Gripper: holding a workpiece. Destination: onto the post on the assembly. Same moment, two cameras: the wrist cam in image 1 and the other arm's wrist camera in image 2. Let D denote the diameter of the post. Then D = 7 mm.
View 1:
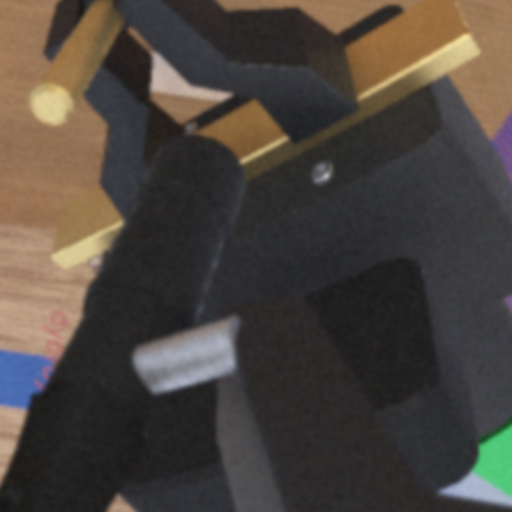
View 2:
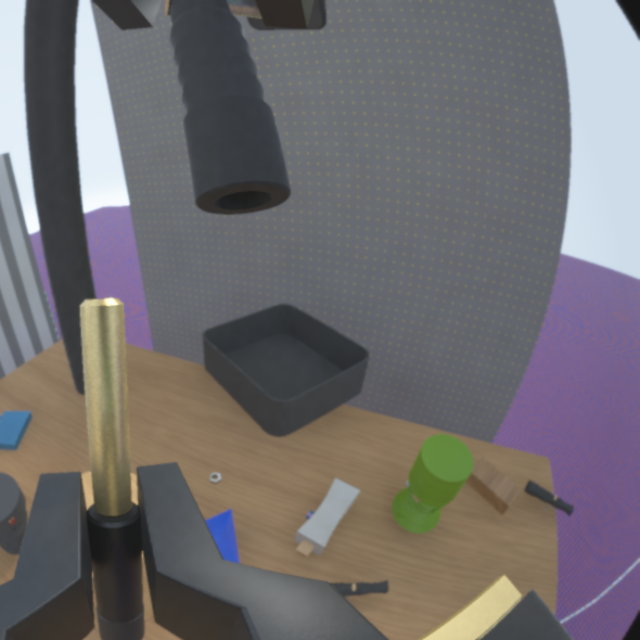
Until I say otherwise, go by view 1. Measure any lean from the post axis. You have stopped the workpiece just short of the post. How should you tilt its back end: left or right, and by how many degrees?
Right, 5°

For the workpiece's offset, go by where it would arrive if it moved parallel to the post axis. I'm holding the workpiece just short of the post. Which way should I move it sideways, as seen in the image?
Left.

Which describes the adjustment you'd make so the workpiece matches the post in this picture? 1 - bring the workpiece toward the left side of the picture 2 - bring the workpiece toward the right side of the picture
1

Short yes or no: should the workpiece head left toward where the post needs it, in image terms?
Yes
